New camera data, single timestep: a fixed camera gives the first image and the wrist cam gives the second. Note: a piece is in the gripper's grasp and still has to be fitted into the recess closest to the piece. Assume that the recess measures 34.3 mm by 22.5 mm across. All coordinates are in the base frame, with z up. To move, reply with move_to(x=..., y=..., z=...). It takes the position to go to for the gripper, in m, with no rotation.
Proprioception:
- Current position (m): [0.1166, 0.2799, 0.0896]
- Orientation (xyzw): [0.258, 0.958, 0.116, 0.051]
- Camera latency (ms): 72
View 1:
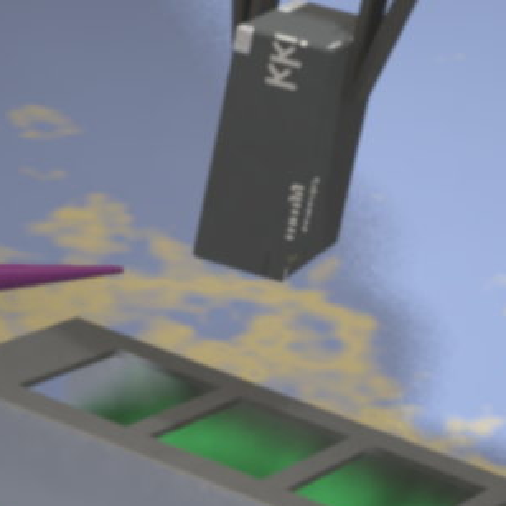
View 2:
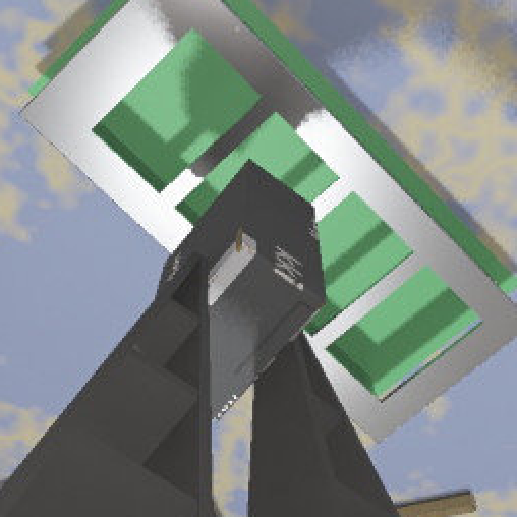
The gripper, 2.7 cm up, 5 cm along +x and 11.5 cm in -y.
move_to(x=0.1666, y=0.1649, z=0.1166)
